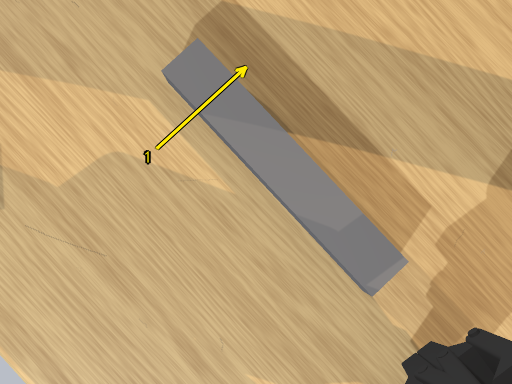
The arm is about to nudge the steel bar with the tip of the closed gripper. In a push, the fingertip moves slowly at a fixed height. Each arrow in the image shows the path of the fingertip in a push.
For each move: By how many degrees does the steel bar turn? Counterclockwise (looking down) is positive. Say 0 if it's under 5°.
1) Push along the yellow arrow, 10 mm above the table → -32
